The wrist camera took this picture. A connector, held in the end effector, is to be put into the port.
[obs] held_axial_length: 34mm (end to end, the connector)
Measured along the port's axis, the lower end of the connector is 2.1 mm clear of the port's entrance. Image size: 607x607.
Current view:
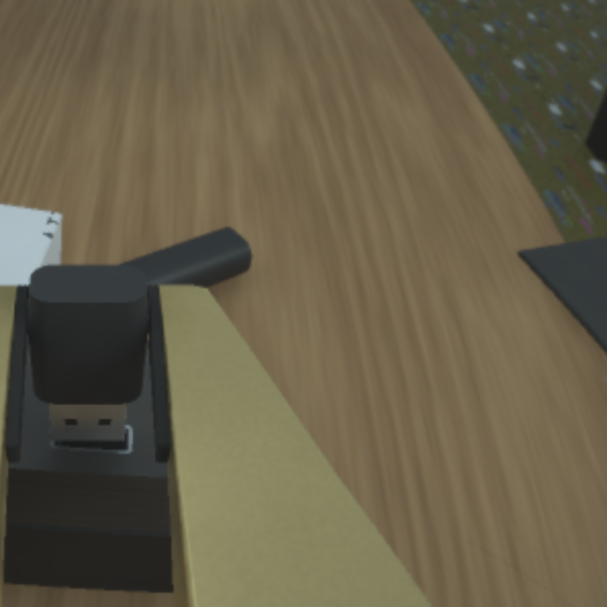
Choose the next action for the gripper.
Tilt the connector's tail end 2.4 deg to the right and 4.7 deg away from the viewer, pivoting on its tip. Twist it 2.5 deg clockwise, as seen from its tail end. Move the connector 0.7 mm to the right. Then slide it straight in.
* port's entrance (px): (91, 437)
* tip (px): (87, 430)
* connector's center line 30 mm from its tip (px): (87, 304)
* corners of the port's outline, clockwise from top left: (55, 423), (128, 428), (128, 450), (53, 446)
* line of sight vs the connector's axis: 33.9 deg
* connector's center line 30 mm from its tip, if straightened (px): (98, 292)
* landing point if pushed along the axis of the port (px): (87, 437)
